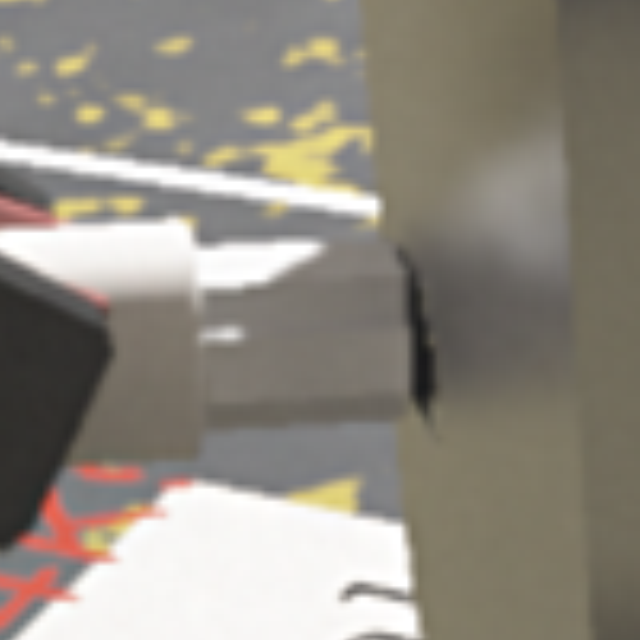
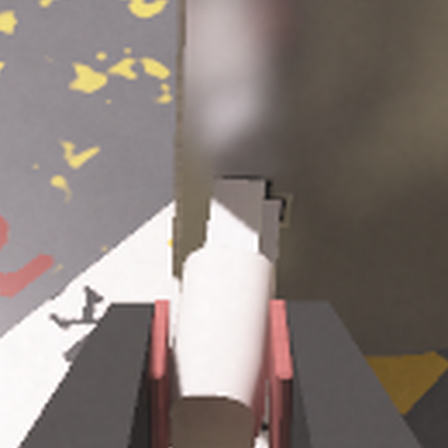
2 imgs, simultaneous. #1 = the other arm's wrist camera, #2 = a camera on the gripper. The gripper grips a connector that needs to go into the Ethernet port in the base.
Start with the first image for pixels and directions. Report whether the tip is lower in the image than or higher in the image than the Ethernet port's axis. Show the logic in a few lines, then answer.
Tip at x=399, y=328, Ethernet port at x=415, y=342
Gap along the axis ≈ 0.9 mm
Pushed straight in, it lands at x=411, y=326
Its miss has a component of 16.7 px toward the top of the picture
Scale that way ≈ 13.75 px/mm
Offset = 16.7 / 13.75 = 1.2 mm
Answer: Higher
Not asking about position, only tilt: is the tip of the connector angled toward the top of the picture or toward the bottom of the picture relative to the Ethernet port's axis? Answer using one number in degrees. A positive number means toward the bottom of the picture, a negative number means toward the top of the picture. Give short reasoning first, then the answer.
Tip at x=399, y=328
20 mm back along its center line: x=125, y=344
If it were straight, that would be at x=131, y=378
The difference has a component of 34.1 px toward the top of the picture
At about 13.8 px/mm, that's 34.1 / 13.8 = 2.5 mm
Its tail end leans asin(2.5 / 20) = 7° that way, so its tip points toward the bottom of the picture
Answer: +7
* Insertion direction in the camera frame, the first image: [0.98, -0.18, 0.07]
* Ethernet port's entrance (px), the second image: x=243, y=209
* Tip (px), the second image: x=239, y=209
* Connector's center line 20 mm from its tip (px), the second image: x=226, y=319
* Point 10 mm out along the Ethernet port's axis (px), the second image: x=244, y=266
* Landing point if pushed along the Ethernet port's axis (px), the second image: x=239, y=204
